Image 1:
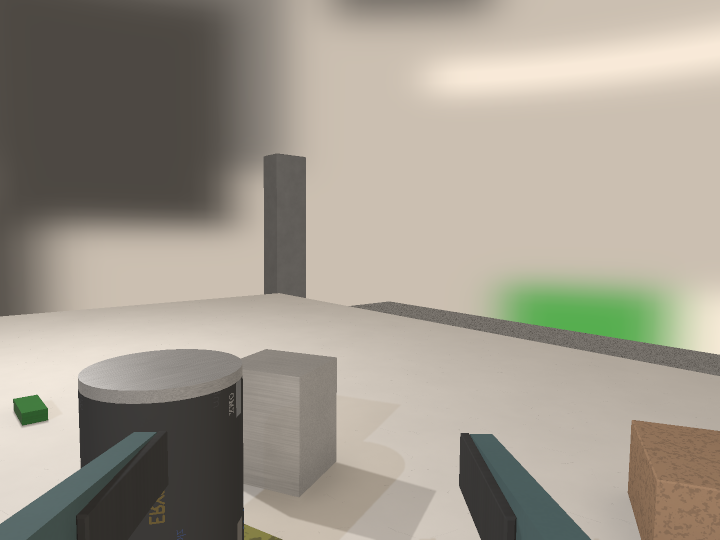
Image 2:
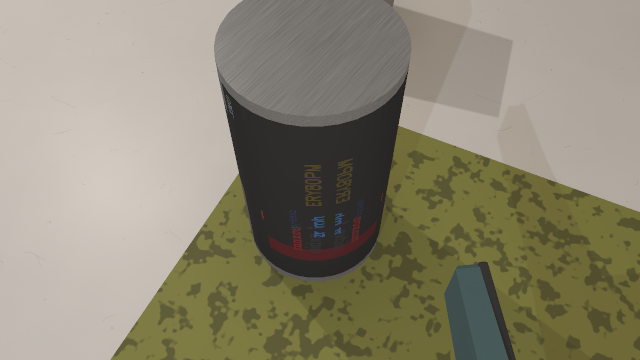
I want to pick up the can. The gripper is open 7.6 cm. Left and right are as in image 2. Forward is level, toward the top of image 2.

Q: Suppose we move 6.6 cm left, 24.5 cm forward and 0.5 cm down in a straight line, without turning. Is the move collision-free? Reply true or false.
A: false
